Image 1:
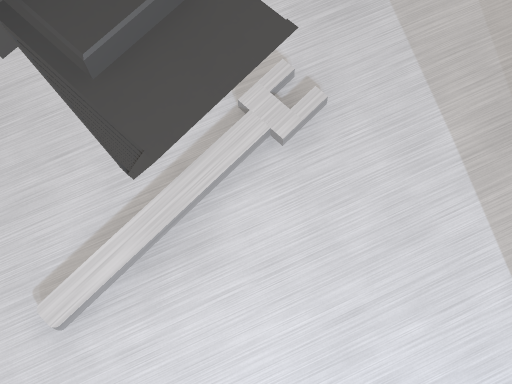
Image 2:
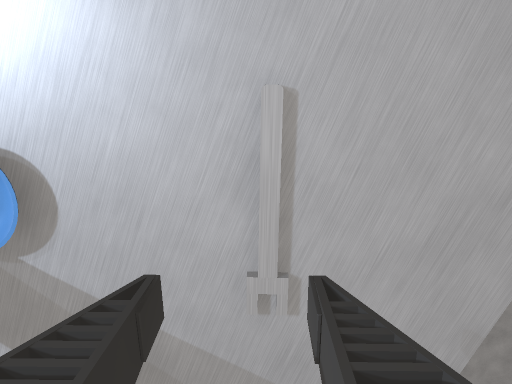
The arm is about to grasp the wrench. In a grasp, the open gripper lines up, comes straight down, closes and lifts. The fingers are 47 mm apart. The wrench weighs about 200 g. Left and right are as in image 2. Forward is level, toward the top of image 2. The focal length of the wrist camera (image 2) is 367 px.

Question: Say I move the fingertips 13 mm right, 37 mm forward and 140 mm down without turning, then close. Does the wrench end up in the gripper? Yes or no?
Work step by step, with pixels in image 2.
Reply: Open fingertips: [235, 127] and [306, 126]
Their height above the table: 17 mm
Way in: clear.
Between the pads: nothing. They close 8 mm short of it.
Answer: No

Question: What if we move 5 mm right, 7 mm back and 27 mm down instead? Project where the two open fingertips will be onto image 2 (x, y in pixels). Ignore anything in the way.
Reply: [194, 273] and [311, 274]

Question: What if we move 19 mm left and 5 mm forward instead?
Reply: [101, 282] and [247, 282]

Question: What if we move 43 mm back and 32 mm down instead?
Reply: [188, 340] and [294, 342]

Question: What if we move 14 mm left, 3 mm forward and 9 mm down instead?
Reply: [127, 273] and [263, 274]

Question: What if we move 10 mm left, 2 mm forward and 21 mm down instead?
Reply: [151, 259] and [275, 259]

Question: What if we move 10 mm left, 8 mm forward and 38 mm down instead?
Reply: [161, 227] and [274, 227]

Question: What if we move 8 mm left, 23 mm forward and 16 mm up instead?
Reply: [111, 255] and [289, 255]

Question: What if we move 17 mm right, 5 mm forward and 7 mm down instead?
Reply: [218, 273] and [358, 274]
